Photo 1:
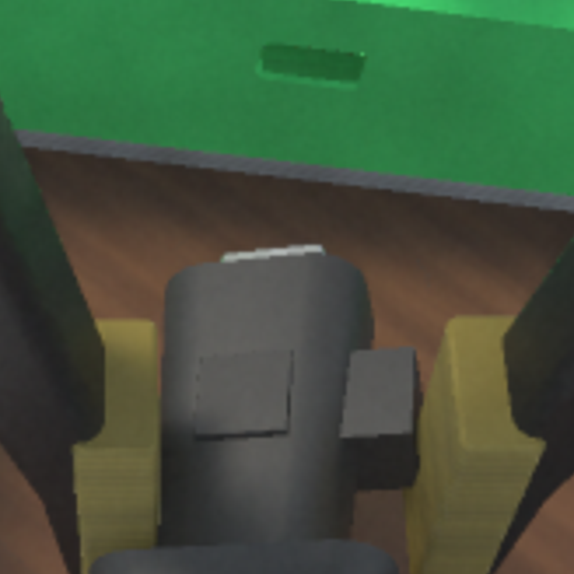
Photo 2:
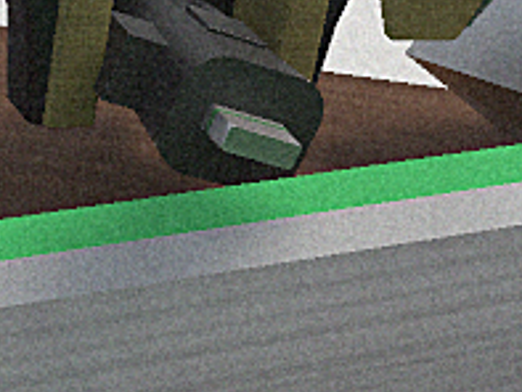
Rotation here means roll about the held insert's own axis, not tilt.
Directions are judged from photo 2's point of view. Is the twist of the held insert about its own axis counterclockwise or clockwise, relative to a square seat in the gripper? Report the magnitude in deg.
15.6° clockwise
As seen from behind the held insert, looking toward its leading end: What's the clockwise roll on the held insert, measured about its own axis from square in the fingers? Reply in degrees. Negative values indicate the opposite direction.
-15.6
